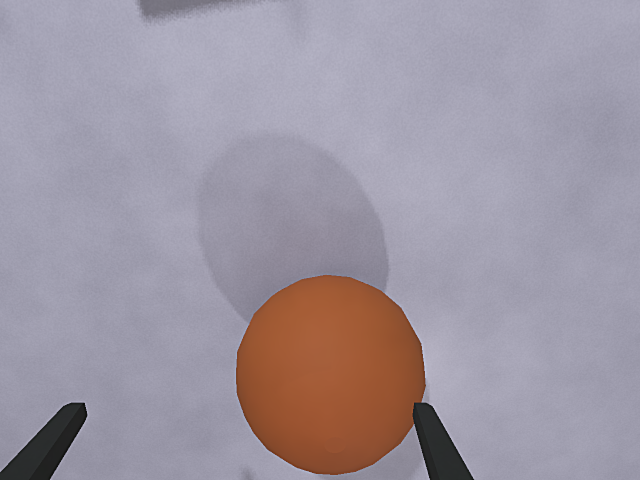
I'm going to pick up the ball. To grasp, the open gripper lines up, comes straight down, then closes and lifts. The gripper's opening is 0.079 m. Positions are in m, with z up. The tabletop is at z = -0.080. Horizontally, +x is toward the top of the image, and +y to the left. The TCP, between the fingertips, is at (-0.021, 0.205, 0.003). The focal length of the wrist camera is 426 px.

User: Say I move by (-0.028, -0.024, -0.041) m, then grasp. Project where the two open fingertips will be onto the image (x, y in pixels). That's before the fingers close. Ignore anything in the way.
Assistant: (228, 383) and (449, 384)

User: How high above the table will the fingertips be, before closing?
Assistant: 0.043 m

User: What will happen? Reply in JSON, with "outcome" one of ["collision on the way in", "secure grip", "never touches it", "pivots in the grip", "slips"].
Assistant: {"outcome": "secure grip"}
